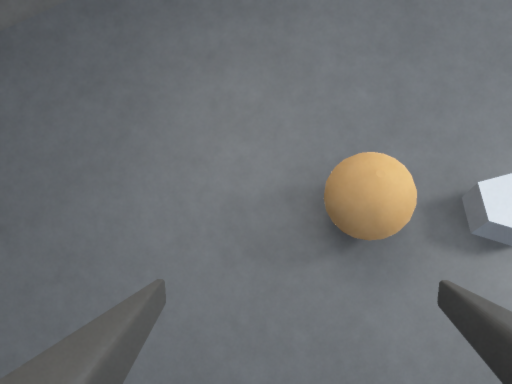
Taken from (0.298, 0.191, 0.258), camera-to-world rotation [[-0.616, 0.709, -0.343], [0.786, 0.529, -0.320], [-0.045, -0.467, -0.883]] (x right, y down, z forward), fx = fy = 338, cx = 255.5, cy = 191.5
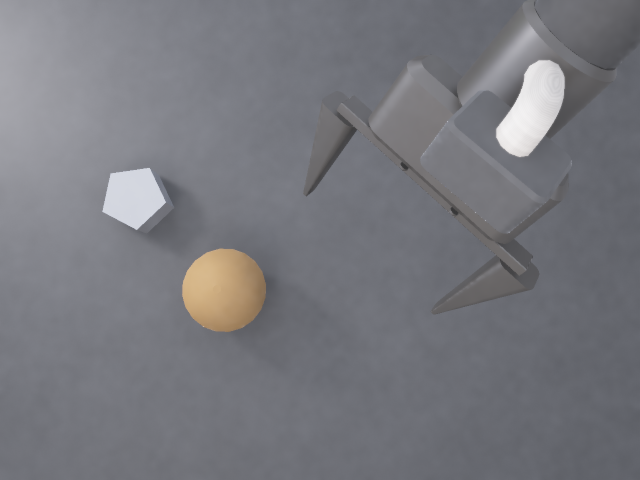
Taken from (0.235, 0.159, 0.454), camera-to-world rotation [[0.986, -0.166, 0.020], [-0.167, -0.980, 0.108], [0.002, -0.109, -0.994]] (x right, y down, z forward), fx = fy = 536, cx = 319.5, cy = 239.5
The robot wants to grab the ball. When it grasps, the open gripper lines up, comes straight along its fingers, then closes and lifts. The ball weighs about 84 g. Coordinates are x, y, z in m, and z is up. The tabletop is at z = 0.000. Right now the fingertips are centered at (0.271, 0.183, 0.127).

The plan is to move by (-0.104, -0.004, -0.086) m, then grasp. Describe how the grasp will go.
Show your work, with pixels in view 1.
Open fingertips: (298, 194) and (444, 193)
Their height above the table: 0.042 m
Way in: clear.
The fingers overlap it by 0.023 m from their tips.
Width at the pads: 0.060 m
Once gripped, the pads press on it about 15° from head-on.
Weight: about 84 g
Center of mass: (368, 196)
The pads can hold that.
Answer: It's held firmly, and lifts cleanly.

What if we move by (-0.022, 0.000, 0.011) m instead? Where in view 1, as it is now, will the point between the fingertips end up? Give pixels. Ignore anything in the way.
(335, 236)

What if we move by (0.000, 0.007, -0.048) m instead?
(303, 320)

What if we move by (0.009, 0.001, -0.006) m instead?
(287, 315)

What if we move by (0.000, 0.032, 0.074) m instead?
(504, 322)

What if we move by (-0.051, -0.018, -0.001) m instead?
(331, 175)

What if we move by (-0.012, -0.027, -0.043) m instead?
(264, 258)

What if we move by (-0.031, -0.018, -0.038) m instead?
(300, 237)

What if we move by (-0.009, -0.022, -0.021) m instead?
(268, 256)
